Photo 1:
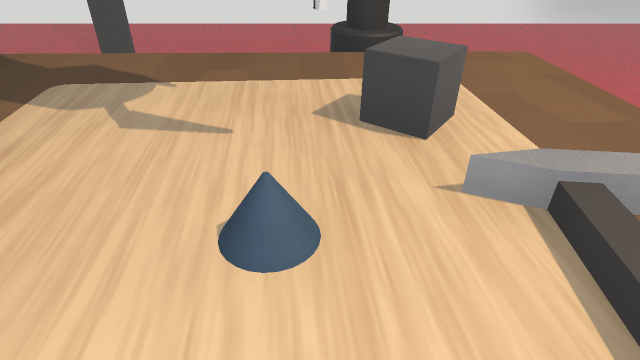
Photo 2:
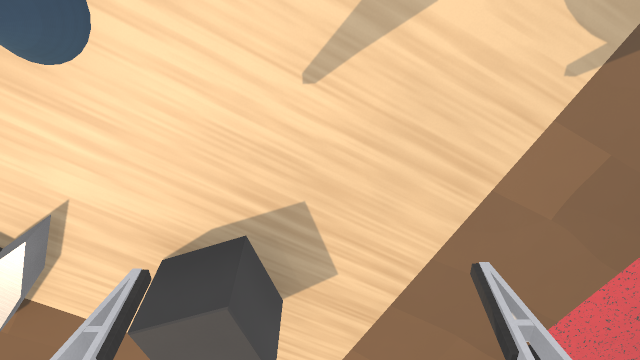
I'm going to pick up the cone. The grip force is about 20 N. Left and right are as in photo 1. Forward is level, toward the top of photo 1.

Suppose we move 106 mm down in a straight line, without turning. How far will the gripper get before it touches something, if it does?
About 84 mm
